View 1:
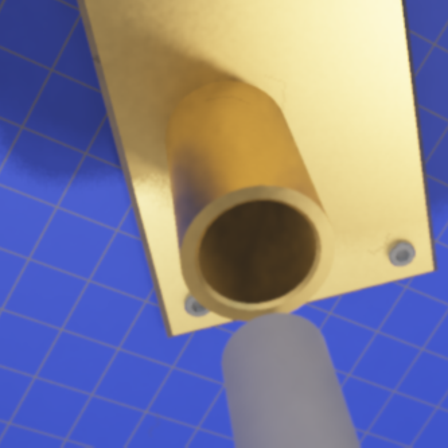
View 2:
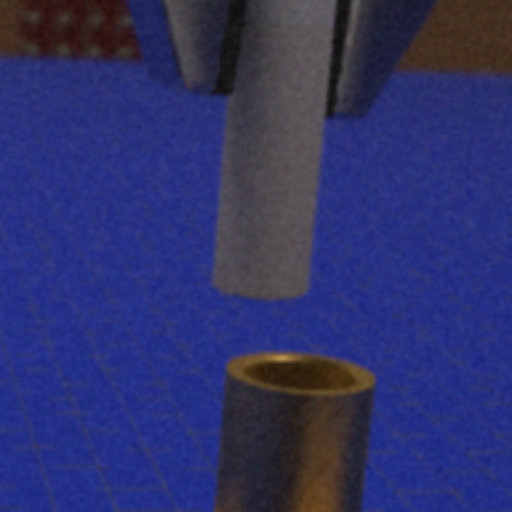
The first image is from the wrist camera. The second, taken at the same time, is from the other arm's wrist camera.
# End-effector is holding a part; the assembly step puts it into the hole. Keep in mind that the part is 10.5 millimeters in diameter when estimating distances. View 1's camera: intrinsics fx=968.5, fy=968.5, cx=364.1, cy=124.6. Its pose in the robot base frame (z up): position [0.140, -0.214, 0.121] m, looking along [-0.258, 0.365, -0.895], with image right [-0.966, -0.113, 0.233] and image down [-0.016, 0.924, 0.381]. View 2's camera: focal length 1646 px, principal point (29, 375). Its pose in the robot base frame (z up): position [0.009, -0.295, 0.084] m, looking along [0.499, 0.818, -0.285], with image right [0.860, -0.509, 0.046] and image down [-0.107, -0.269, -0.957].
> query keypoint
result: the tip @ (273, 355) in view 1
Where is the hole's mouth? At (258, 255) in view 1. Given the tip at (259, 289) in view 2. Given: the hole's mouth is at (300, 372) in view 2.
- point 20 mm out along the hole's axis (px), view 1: (290, 372)
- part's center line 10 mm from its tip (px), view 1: (290, 421)
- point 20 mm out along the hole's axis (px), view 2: (318, 191)
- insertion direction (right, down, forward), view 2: [-0.05, 0.96, 0.29]
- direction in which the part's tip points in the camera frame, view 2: [-0.05, 0.96, 0.29]
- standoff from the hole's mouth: 7.7 mm
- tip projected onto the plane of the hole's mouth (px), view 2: (253, 356)
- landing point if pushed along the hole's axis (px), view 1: (263, 312)
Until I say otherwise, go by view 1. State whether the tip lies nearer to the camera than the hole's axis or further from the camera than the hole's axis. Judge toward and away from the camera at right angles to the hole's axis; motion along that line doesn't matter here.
further
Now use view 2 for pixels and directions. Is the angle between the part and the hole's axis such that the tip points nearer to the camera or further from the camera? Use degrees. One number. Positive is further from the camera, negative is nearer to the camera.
0
